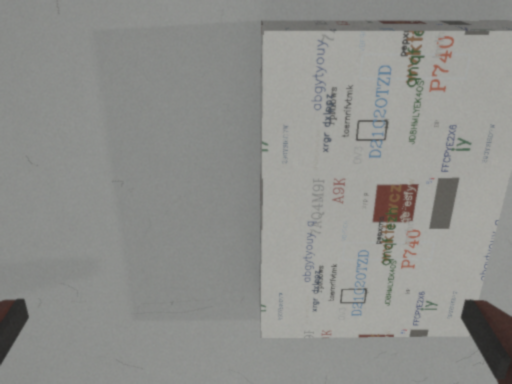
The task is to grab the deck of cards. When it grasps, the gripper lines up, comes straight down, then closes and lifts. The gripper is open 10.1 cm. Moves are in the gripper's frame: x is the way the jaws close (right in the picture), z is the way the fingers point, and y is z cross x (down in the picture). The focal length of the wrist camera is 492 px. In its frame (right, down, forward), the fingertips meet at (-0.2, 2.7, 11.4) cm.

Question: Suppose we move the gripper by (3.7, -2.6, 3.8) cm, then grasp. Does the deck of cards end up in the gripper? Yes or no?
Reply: Yes
